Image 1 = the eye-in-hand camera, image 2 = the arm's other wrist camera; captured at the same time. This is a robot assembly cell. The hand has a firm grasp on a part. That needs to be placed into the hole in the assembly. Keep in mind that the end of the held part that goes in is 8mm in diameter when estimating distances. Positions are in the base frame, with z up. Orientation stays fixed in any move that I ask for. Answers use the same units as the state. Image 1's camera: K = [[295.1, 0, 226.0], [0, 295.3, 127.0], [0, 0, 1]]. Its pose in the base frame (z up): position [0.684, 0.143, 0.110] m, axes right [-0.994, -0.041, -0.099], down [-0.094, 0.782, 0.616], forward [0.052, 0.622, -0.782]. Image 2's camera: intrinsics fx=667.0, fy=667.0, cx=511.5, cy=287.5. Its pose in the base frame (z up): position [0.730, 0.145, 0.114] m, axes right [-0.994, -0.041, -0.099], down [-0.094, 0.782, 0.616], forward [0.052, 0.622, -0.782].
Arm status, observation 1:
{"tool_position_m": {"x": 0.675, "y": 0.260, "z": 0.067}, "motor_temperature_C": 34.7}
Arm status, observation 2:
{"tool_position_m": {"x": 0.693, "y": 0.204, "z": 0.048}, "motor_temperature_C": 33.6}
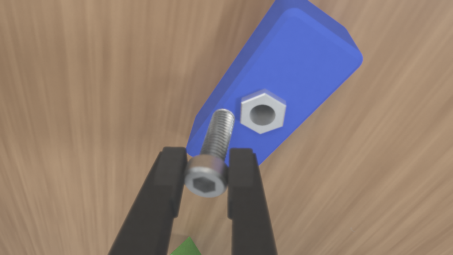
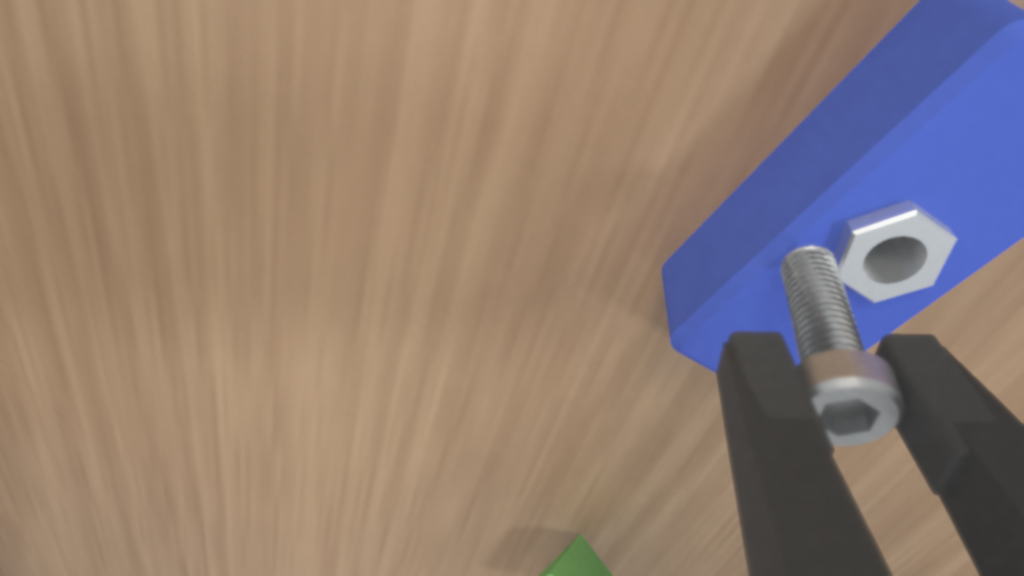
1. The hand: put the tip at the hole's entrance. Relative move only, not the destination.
{"x": -0.013, "y": -0.001, "z": -0.002}
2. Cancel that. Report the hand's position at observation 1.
{"x": 0.675, "y": 0.260, "z": 0.067}
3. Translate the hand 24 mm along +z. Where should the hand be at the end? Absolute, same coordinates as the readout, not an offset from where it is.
{"x": 0.693, "y": 0.204, "z": 0.072}
